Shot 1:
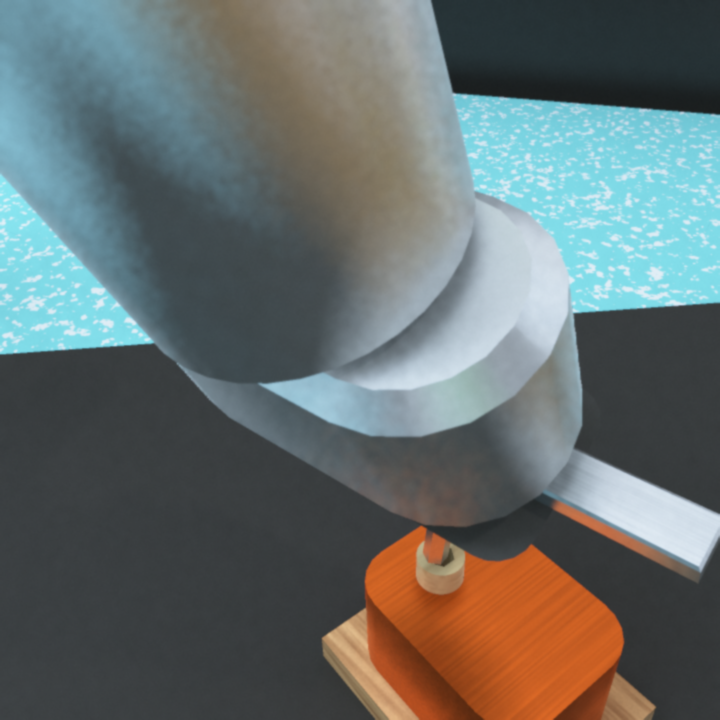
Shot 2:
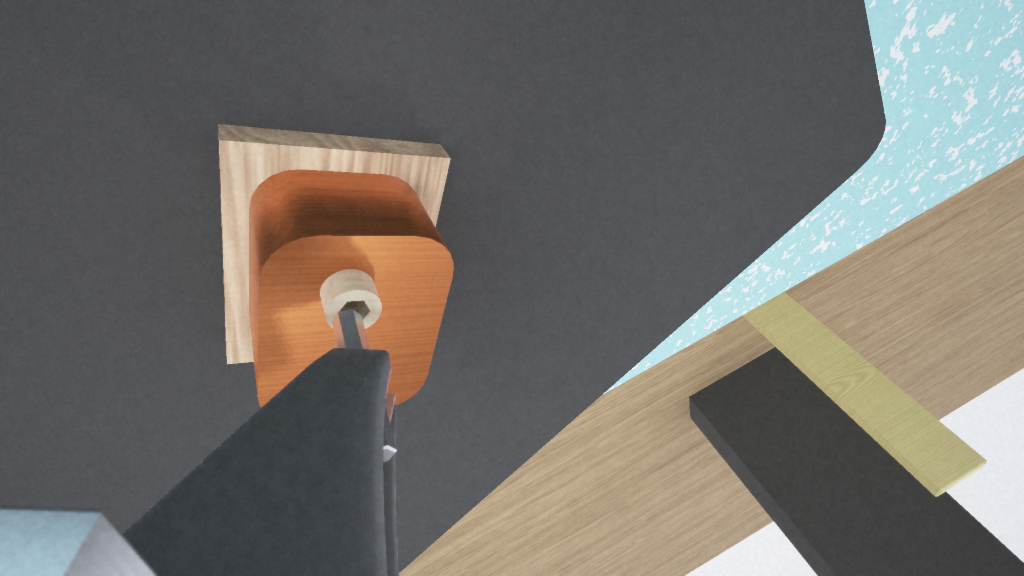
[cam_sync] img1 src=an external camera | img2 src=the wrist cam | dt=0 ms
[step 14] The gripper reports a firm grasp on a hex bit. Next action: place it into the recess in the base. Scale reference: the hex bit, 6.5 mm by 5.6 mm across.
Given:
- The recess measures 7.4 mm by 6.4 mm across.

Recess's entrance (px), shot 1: (440, 555)
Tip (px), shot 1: (435, 555)
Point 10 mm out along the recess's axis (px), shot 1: (442, 529)
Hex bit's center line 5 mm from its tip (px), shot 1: (437, 544)
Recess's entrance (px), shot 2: (354, 311)
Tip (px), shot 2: (346, 317)
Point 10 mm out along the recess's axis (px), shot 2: (363, 341)
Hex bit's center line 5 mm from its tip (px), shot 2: (350, 334)
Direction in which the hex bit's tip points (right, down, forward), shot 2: [-0.36, -0.70, 0.62]
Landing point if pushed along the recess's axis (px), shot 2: (345, 312)
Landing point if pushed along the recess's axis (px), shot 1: (434, 559)
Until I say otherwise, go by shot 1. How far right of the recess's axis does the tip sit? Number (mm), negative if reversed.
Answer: -1
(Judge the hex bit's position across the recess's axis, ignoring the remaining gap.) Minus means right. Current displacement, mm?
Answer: 1 mm
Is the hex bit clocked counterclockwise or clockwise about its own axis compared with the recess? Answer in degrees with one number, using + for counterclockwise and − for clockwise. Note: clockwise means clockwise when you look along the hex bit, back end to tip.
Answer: 13.2
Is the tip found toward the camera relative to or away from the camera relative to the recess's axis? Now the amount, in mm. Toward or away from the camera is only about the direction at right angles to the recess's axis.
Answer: Toward, 1 mm
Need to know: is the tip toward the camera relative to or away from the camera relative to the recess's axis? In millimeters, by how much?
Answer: Toward, 1 mm
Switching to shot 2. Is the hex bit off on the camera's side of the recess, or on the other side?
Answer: the camera's side
